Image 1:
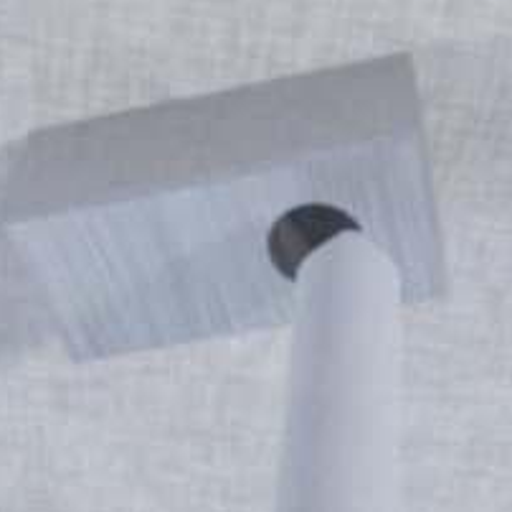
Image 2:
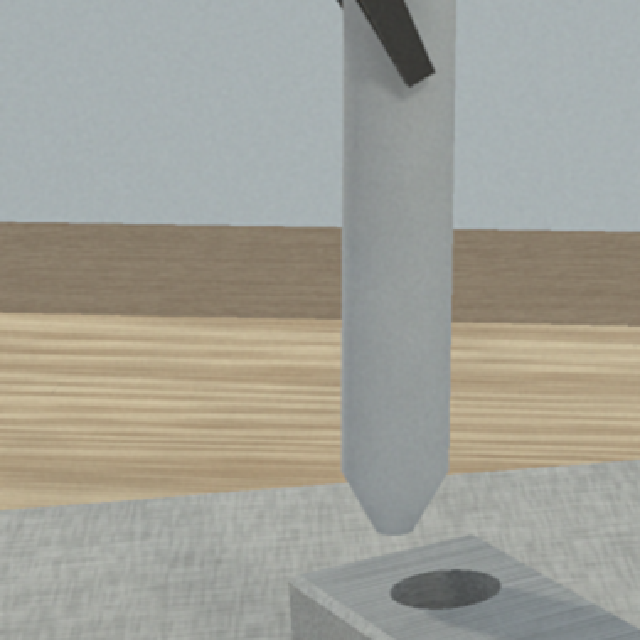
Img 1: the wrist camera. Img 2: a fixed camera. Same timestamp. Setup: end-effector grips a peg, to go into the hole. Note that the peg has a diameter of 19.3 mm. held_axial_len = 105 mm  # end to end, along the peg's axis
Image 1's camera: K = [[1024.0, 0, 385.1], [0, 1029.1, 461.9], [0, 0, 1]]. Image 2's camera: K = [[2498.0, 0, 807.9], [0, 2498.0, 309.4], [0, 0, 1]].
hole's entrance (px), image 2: (445, 589)
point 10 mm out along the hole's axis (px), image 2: (442, 537)
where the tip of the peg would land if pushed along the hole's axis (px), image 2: (397, 582)

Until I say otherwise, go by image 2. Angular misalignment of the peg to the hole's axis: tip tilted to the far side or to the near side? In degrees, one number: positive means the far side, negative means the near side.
2
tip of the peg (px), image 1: (350, 245)
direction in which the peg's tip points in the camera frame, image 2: [-0.05, 0.96, 0.26]
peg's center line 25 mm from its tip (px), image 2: (395, 398)
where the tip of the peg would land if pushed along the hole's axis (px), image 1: (350, 215)

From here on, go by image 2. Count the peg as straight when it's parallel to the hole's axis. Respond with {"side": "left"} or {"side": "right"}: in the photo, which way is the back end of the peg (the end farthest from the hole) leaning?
{"side": "right"}

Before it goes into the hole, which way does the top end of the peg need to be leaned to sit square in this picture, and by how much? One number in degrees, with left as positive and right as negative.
4°
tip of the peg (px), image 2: (394, 528)
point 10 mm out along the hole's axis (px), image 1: (315, 275)
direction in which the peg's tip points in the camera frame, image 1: [0.01, -0.75, 0.66]

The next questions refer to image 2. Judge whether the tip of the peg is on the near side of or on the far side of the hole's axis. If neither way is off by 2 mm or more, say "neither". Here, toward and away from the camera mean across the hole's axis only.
far side

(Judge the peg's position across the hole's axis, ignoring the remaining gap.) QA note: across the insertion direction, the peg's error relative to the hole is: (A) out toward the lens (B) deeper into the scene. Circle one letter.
B
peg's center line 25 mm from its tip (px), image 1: (346, 332)
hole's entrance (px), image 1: (316, 246)
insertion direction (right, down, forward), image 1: [-0.03, -0.71, 0.70]
